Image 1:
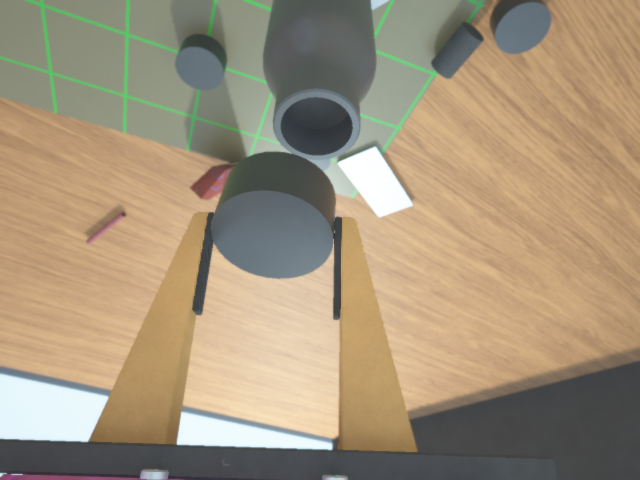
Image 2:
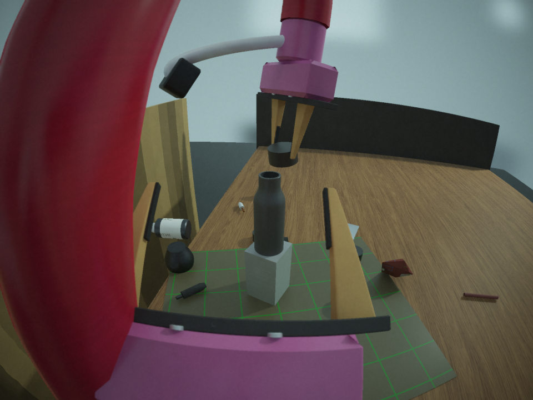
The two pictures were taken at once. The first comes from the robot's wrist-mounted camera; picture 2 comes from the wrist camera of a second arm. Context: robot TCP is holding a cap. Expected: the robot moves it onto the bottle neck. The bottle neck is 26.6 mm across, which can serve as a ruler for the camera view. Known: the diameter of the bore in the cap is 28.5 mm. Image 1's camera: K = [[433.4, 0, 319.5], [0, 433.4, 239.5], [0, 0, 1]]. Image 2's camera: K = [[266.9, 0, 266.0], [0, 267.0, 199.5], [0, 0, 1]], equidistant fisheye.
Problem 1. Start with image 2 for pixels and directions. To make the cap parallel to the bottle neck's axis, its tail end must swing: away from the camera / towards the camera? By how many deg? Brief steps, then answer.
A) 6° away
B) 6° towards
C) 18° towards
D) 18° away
If it were straight, the cap would be seen about 72° from end-on
It's seen about 66° from end-on
Its tail end leans 72 - 66 = 6° towards the camera, so its leading end points away from the camera
Final answer: A

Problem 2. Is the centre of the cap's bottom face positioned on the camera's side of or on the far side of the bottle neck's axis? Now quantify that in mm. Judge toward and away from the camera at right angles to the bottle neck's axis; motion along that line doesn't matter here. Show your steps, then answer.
Image 2: leading end at (283, 161), bottle neck at (269, 174)
Image 1: leading end at (280, 198), bottle neck at (316, 128)
Let g be the gap along the axis, d the offset away from image 2's camera, and s the offset to the right in image 2
s ≈ 15.7 mm
In image 2 it looks 15.5 mm out along the axis: 0.93 g + 0.36 d - 0.01 s = 15.5
In image 1 it looks -9.9 mm across the axis (right is positive): 0.87 d - 0.49 s = -9.9
Solving: g = 17.8 mm, d = -2.5 mm
Final answer: Camera's side, 2.5 mm

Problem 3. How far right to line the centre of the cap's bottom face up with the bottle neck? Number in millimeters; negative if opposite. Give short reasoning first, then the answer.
Leading end at (283, 161), bottle neck at (269, 174)
Gap along the axis ≈ 17.8 mm
Pushed straight on, it lands at (283, 175)
Its miss has a component of 13.4 px right
Scale that way ≈ 0.86 px/mm
Offset = 13.4 / 0.86 = 15.6 mm
Final answer: -15.6

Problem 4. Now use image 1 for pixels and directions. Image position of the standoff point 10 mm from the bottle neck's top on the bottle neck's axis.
(315, 150)

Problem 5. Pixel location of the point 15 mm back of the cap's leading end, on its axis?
(273, 232)

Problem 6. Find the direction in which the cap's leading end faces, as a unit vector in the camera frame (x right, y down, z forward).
[0.06, -0.70, 0.71]

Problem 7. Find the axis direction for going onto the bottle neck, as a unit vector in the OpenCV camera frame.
[0.02, -0.80, 0.60]

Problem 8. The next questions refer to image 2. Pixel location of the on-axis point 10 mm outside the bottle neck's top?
(269, 166)

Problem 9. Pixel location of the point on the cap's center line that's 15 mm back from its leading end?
(282, 149)

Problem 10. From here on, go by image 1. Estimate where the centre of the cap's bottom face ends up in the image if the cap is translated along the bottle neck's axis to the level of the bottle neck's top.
(284, 157)
